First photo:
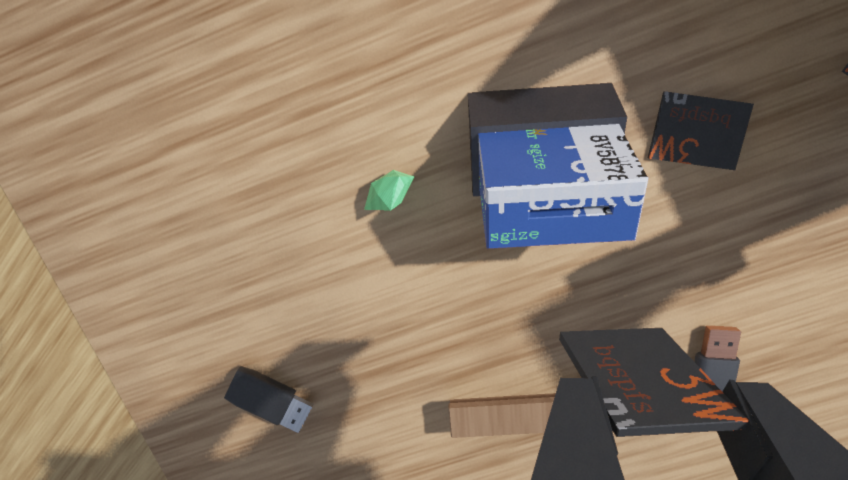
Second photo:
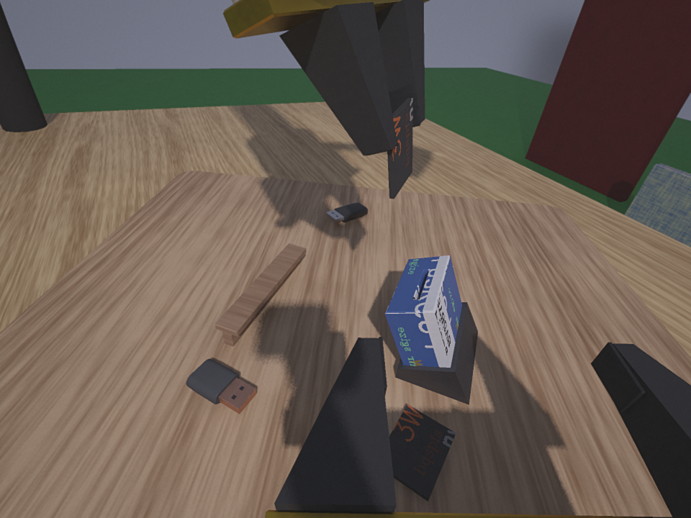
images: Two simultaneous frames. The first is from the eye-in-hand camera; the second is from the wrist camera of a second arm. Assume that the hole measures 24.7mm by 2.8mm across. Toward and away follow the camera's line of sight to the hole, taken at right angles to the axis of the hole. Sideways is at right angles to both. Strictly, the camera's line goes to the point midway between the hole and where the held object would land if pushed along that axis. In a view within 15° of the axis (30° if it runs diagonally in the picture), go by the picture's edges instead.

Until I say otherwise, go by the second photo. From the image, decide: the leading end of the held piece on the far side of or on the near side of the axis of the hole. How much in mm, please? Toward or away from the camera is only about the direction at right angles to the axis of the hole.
0.2 mm to the near side
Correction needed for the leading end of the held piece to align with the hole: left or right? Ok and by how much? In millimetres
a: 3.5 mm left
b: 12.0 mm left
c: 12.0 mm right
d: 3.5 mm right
a
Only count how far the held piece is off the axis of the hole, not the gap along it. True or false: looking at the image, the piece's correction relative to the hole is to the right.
False
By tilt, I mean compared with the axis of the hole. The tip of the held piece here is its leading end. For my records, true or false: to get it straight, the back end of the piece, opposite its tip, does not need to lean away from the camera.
False
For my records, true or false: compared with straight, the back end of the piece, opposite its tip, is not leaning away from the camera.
True
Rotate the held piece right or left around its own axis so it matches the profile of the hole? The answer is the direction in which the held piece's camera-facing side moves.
Right
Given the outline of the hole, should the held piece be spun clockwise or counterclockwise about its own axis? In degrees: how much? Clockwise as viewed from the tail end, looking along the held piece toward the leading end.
6° counterclockwise
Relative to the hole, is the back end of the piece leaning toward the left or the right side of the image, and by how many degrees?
Toward the right side, 13 degrees
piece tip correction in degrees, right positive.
13
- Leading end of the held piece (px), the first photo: [610, 333]
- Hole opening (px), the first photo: [570, 212]
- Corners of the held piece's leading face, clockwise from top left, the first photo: [559, 331], [661, 326], [660, 334], [558, 339]
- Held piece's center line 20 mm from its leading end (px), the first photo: [651, 387]
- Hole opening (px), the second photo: [421, 283]
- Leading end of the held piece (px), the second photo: [401, 184]
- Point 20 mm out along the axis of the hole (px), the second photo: [411, 248]
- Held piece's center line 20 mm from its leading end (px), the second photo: [400, 139]
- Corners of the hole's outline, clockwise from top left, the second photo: [423, 269], [429, 269], [419, 299], [413, 299]
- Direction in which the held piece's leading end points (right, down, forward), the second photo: [0.12, 0.76, 0.63]
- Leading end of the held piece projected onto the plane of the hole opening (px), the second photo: [428, 282]
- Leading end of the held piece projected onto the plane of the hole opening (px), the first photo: [568, 203]
